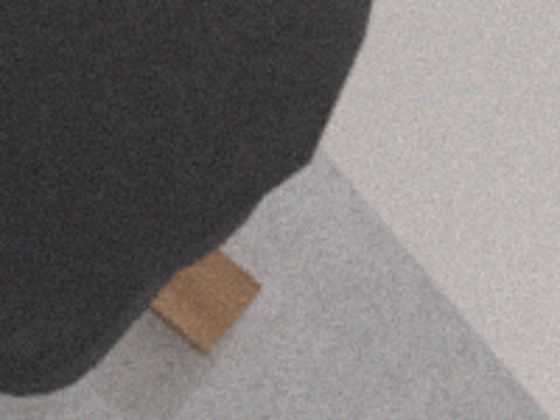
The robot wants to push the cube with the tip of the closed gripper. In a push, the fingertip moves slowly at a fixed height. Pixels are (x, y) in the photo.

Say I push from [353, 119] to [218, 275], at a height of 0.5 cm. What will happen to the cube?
It slides along with almost no turn.
